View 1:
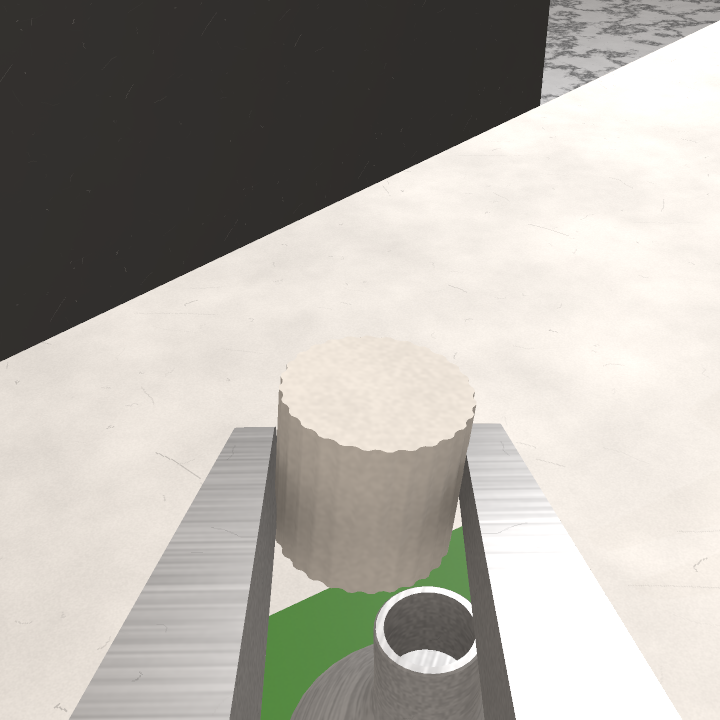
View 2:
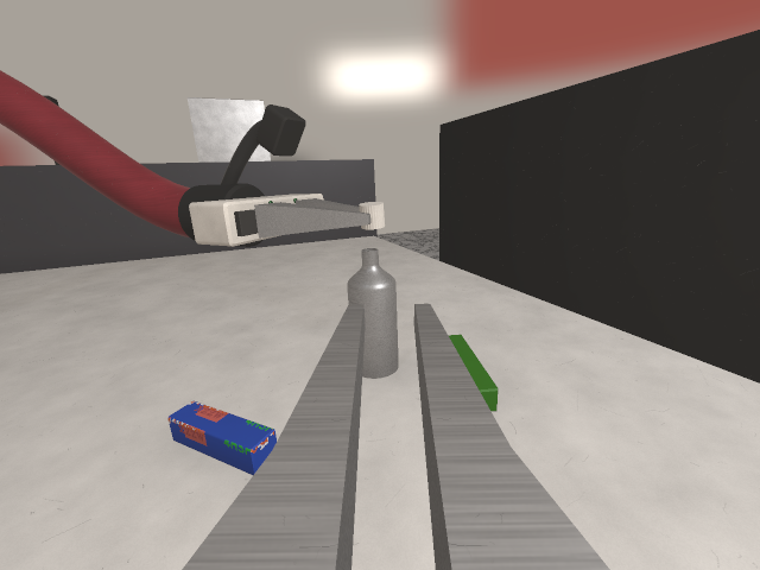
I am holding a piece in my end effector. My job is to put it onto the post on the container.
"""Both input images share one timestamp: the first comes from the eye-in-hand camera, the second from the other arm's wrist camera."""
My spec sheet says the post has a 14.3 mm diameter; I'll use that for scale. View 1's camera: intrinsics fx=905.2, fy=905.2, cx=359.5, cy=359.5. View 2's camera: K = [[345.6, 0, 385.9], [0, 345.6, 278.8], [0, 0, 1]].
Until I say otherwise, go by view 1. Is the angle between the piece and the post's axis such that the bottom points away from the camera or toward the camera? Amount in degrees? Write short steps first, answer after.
If it were straight, the piece would be seen about 45° from end-on
It's seen about 46° from end-on
Its upper end leans 46 - 45 = 1° away from the camera, so its bottom points toward the camera
Answer: toward, 1 degree
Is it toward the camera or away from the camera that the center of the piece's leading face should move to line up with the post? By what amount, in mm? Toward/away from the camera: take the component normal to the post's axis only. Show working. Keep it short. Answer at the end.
View 1: bottom at (362, 525), post at (429, 628)
View 2: bottom at (373, 226), post at (369, 249)
Let g be the gap along the axis, d the offset away from view 1's camera, and s the offset to the right in view 1
s ≈ -8.2 mm
In view 1 it looks 10.8 mm out along the axis: 0.63 g + 0.77 d + 0.04 s = 10.8
In view 2 it looks 19.3 mm out along the axis: 0.98 g - 0.1 d - 0.17 s = 19.3
Solving: g = 18.2 mm, d = -0.5 mm
Answer: away, 0.5 mm
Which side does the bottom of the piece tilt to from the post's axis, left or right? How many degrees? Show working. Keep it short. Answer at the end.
Bottom at (362, 525)
10 mm back along its center line: (370, 459)
If it were straight, that would be at (360, 459)
The difference has a component of 9.0 px right
At about 9.15 px/mm, that's 9.0 / 9.15 = 1.0 mm
Its upper end leans asin(1.0 / 10) = 6° that way, so its bottom points left
Answer: left, 6 degrees
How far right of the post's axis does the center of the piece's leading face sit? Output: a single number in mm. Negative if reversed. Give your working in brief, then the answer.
Bottom at (362, 525), post at (429, 628)
Gap along the axis ≈ 18.3 mm
Pushed straight on, it lands at (364, 629)
Its miss has a component of 65.0 px left
Scale that way ≈ 7.9 px/mm
Offset = 65.0 / 7.9 = 8.2 mm
Answer: -8.2
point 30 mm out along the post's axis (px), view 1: (436, 444)
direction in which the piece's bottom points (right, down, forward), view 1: [-0.08, 0.83, 0.55]
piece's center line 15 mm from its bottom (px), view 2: (371, 209)
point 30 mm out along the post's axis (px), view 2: (367, 213)
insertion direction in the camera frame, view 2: [0.04, 0.96, 0.28]
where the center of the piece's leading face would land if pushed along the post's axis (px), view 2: (374, 247)
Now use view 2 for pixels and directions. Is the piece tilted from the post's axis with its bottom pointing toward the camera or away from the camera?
away
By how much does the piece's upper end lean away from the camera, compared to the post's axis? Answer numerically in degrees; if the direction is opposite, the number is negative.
-5
